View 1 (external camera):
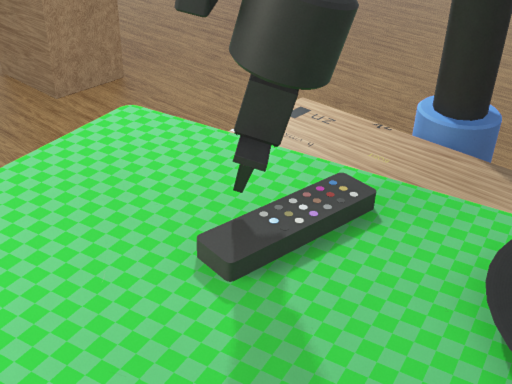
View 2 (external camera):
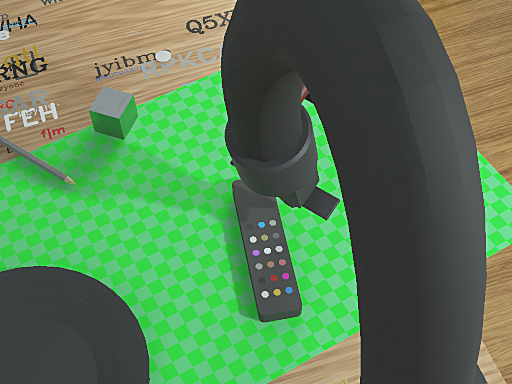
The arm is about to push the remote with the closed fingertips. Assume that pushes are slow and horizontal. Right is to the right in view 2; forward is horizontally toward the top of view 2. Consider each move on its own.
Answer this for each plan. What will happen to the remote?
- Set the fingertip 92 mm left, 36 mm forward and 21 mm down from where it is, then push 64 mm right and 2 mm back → It slides, and turns clockwise by about 20° (seen from above).
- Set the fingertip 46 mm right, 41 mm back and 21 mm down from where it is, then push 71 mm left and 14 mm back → It slides, and turns clockwise by about 20° (seen from above).
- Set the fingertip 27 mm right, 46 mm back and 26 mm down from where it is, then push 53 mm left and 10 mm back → It slides, and turns clockwise by about 20° (seen from above).
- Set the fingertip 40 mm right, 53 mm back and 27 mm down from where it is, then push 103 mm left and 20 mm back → It slides, and turns clockwise by about 45° (seen from above).
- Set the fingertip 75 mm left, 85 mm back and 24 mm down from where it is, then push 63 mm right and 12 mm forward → It slides, and turns counterclockwise by about 20° (seen from above).
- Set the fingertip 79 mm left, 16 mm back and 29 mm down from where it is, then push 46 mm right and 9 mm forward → It slides, and turns clockwise by about 15° (seen from above).
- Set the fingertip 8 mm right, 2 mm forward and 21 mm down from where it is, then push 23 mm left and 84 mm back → It slides, and turns clockwise by about 15° (seen from above).
